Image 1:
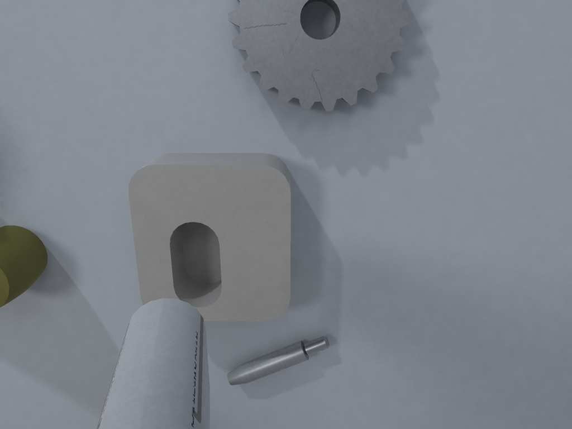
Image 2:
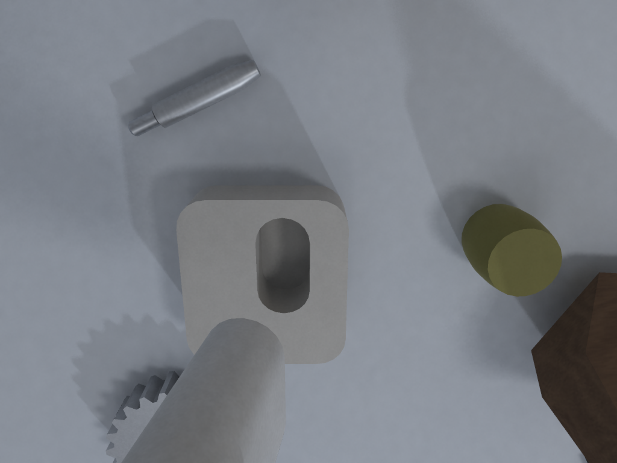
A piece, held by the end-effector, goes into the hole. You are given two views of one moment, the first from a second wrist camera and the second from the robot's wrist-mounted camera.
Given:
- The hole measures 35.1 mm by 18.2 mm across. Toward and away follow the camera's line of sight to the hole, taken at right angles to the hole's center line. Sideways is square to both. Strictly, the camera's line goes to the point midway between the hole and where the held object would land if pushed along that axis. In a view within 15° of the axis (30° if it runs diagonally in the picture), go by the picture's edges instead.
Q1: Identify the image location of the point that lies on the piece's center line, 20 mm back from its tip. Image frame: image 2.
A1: [218, 449]

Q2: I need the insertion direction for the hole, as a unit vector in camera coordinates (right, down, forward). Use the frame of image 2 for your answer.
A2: [0.00, -0.33, 0.94]

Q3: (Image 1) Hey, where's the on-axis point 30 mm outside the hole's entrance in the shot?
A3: [177, 308]

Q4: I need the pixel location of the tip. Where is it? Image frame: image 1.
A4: [170, 358]

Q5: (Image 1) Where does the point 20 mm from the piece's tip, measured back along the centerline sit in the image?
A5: [162, 419]

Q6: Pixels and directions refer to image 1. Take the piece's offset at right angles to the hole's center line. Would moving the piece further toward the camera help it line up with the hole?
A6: No

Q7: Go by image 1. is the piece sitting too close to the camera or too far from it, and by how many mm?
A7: too close to the camera, 5 mm

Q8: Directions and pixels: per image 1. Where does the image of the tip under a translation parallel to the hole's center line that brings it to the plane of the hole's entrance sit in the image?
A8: [209, 258]

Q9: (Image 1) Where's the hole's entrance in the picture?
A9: [196, 266]

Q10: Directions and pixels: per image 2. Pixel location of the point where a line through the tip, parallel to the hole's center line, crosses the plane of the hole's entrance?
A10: [268, 276]

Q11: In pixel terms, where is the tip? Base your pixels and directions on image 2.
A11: [247, 383]

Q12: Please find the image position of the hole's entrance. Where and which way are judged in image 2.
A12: [283, 267]

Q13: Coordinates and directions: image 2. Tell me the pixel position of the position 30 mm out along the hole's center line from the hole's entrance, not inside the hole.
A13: [277, 309]
